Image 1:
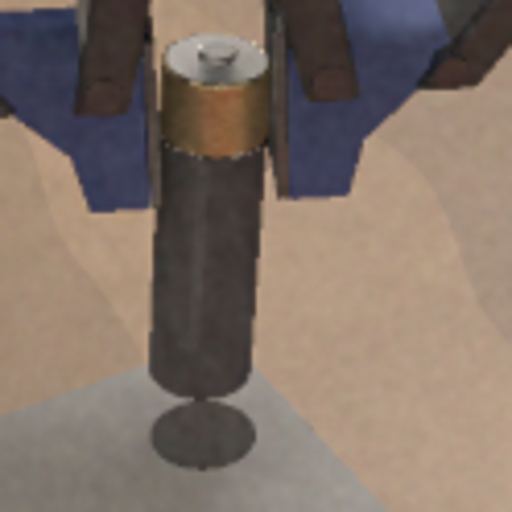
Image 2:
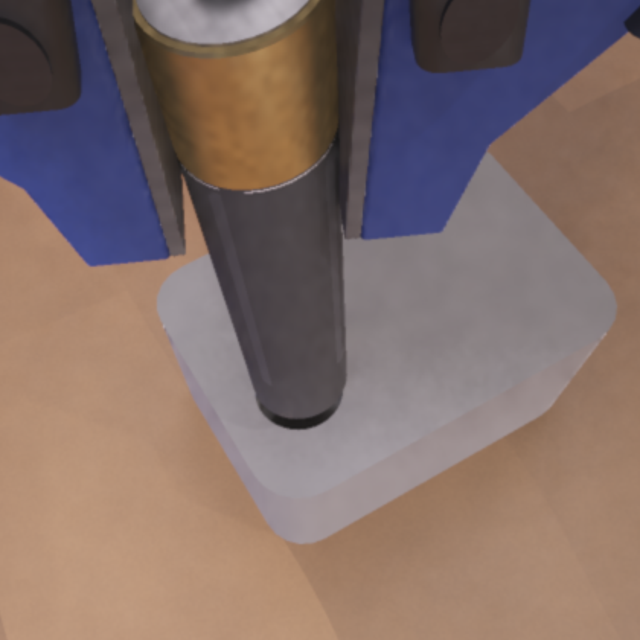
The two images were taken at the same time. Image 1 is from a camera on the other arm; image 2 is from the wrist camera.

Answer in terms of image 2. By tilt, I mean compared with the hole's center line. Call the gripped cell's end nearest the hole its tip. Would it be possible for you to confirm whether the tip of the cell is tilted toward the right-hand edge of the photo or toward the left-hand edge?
It is tilted toward the right-hand edge.
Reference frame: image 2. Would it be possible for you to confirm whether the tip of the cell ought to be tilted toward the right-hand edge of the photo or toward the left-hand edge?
It ought to be tilted toward the left-hand edge.
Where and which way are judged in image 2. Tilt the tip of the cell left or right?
Left
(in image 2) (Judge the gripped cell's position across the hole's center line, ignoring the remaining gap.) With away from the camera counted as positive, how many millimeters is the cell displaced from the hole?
-3 mm
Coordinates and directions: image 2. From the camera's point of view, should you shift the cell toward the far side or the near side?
The far side
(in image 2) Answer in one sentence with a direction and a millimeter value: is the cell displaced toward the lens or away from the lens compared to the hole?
It is displaced 3 mm toward the lens.
